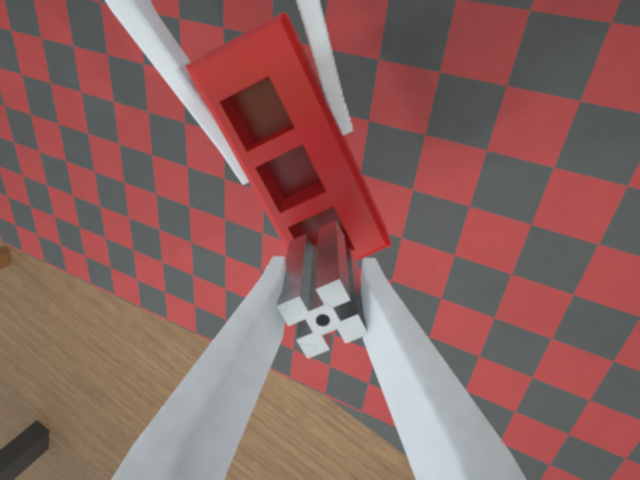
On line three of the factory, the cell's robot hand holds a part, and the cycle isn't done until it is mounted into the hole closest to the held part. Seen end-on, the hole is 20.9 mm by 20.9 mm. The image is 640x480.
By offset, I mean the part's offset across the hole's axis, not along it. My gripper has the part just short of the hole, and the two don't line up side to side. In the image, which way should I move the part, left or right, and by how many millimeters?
Left, 1.1 mm
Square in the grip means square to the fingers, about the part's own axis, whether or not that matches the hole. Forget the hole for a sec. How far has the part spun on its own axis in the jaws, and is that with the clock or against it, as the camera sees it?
27 degrees against the clock
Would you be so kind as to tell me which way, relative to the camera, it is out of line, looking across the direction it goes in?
Away from the camera
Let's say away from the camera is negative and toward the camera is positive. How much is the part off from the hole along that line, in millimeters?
-1.5 mm
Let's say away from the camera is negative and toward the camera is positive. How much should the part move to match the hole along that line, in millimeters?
+1.5 mm
